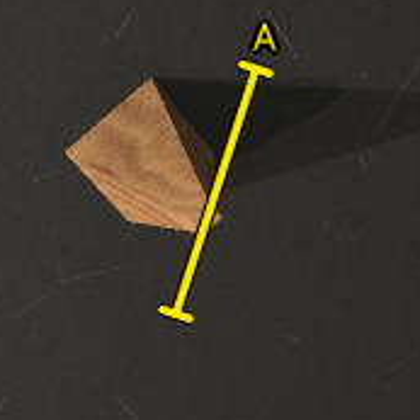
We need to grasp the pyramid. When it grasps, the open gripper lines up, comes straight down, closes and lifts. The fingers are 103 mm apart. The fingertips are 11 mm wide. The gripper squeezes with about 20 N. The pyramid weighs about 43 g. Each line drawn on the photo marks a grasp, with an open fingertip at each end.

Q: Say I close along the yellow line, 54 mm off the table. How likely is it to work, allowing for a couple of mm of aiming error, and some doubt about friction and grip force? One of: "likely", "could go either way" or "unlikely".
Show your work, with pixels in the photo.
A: Open fingertips: (175, 313) and (255, 68)
Way in: clear.
The fingers overlap it by 19 mm from their tips.
They meet a corner or a slope.
That's too steep for friction to hold.
Answer: unlikely
